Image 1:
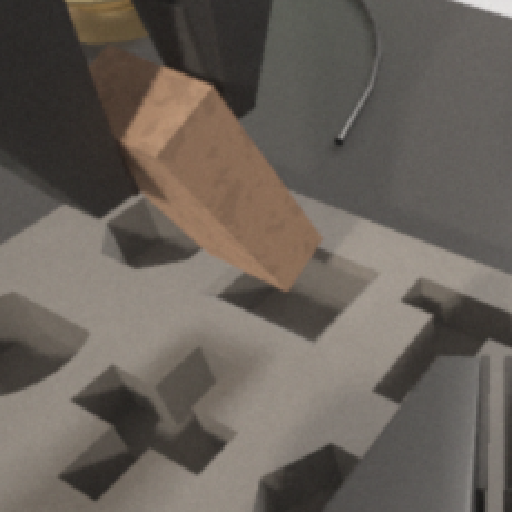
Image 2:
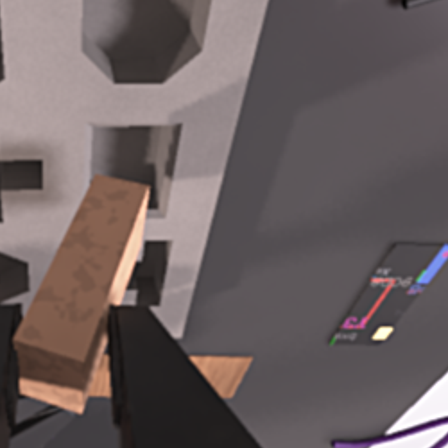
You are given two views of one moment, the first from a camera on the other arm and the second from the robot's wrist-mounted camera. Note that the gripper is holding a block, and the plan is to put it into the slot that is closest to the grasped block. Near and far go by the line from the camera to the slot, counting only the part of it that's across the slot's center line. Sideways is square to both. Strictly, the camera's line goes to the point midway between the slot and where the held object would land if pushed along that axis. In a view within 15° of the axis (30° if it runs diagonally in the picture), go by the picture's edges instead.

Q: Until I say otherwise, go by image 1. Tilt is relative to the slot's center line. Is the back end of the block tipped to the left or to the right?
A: left

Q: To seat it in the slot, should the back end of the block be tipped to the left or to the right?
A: right

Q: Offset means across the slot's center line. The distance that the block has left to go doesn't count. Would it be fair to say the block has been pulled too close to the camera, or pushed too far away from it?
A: pulled

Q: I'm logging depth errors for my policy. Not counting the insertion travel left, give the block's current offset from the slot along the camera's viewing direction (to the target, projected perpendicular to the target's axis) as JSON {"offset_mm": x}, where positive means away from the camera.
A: {"offset_mm": -3}

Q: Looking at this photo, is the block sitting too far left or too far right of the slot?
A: It's sitting too far left.

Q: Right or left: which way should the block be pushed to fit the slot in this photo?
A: It should be pushed to the right.

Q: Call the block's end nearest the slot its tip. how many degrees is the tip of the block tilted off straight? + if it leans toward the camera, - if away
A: -16.7°

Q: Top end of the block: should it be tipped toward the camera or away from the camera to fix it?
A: away

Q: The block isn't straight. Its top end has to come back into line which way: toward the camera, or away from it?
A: away
